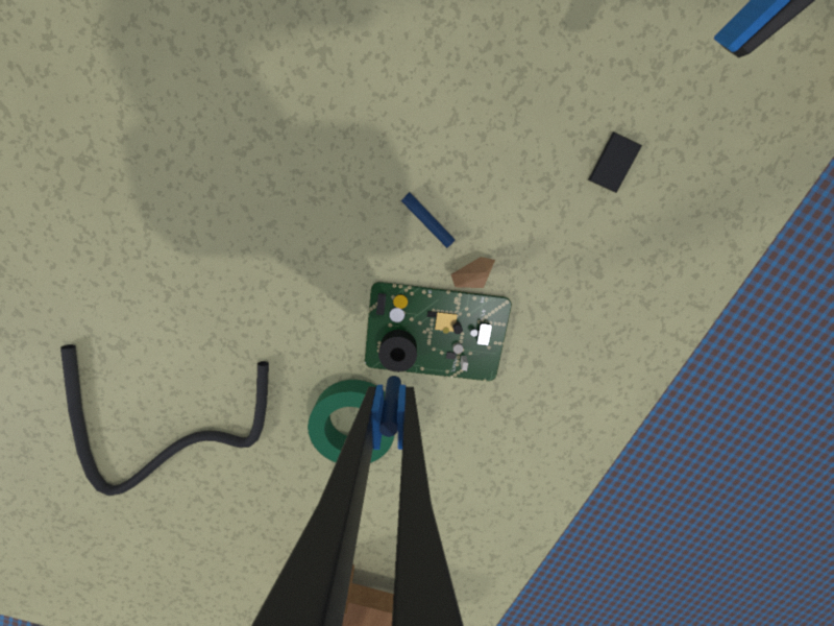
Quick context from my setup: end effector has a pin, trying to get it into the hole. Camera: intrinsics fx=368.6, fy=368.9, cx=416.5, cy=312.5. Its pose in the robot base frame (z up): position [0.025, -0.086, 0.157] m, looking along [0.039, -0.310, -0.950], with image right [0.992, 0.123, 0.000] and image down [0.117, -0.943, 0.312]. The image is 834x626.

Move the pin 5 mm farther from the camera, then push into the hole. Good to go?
Yes. It's already straight, so go ahead.

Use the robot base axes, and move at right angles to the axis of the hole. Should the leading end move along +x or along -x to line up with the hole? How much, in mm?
0 mm

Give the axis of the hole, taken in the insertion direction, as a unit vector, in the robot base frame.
[0.00, 0.00, -1.00]

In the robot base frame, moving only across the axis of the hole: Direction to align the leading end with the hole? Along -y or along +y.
-y

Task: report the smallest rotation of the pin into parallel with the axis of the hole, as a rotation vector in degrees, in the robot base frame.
[0, 0, 0]

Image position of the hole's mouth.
(397, 354)

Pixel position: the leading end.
(394, 382)

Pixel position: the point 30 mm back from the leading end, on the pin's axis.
(389, 424)

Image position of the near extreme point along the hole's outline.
(398, 348)

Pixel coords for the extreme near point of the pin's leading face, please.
(394, 375)

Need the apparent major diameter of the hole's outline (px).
15 px

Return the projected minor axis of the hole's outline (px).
13 px

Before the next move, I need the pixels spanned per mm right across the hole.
1.9

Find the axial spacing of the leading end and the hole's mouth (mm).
37 mm

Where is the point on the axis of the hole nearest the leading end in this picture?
(393, 391)

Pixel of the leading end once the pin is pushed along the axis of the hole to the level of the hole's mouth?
(398, 347)
